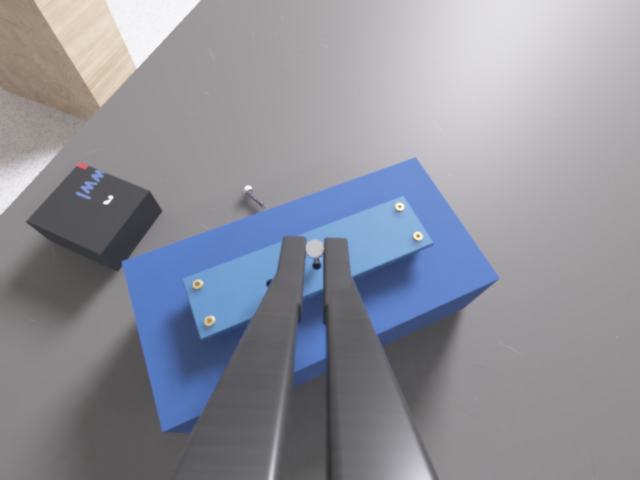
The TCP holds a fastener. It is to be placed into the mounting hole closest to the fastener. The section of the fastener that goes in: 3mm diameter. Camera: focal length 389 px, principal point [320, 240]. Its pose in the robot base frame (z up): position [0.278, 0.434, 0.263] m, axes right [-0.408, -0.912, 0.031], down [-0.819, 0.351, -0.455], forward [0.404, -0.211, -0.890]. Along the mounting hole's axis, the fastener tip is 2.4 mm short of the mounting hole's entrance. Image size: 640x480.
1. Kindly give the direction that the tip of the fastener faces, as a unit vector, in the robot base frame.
[0.13, -0.14, -0.98]

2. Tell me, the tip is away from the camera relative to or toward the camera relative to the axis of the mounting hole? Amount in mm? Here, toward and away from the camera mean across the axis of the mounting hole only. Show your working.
Tip at [317, 260], mounting hole at [316, 265]
Gap along the axis ≈ 2.4 mm
Pushed straight in, it lands at [317, 262]
Its miss has a component of 3.2 px away from the camera
Scale that way ≈ 2.12 px/mm
Offset = 3.2 / 2.12 = 1.5 mm
Answer: away, 1.5 mm

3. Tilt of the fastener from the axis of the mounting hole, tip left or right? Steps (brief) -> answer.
Tip at [317, 260]
10 mm back along its center line: [315, 253]
If it were straight, that would be at [317, 249]
The difference has a component of 1.6 px left
At about 2.47 px/mm, that's 1.6 / 2.47 = 0.6 mm
Its rear end leans asin(0.6 / 10) = 3° that way, so its tip points right
Answer: right

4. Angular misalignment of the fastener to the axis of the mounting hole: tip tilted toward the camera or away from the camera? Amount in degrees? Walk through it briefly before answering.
If it were straight, the fastener would be seen about 24° from end-on
It's seen about 14° from end-on
Its rear end leans 24 - 14 = 10° toward the camera, so its tip points away from the camera
Answer: away, 10°

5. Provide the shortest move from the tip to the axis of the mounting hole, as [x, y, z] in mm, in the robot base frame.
[-1.3, 0.7, 0.0]
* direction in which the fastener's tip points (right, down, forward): [0.05, 0.29, 0.95]
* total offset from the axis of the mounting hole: 1.5 mm
